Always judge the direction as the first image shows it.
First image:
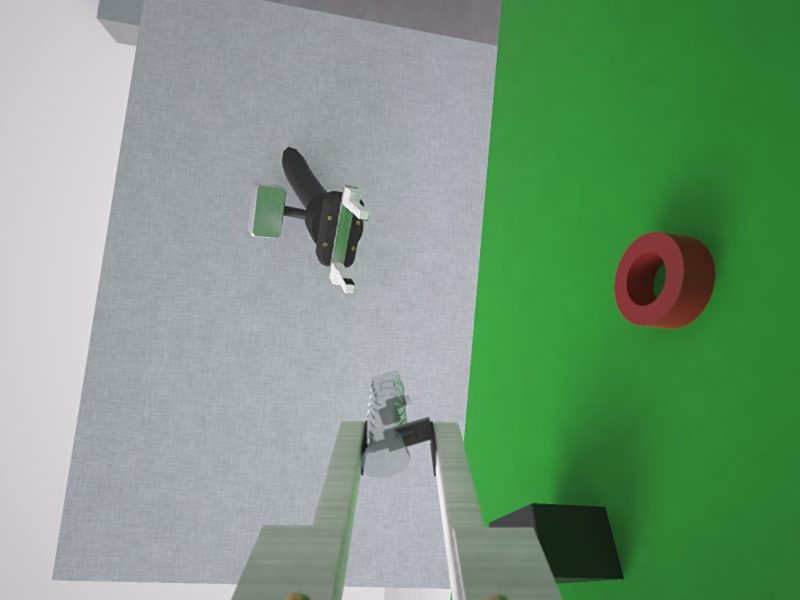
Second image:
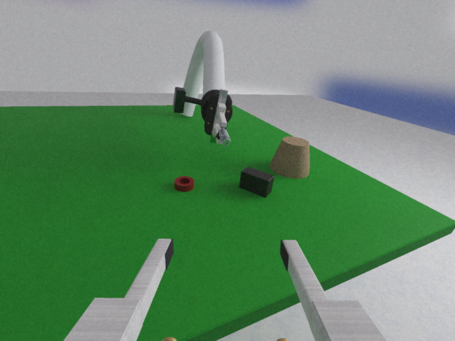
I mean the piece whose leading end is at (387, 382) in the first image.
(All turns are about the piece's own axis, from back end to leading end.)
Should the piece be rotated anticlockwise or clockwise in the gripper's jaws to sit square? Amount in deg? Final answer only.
18 degrees clockwise
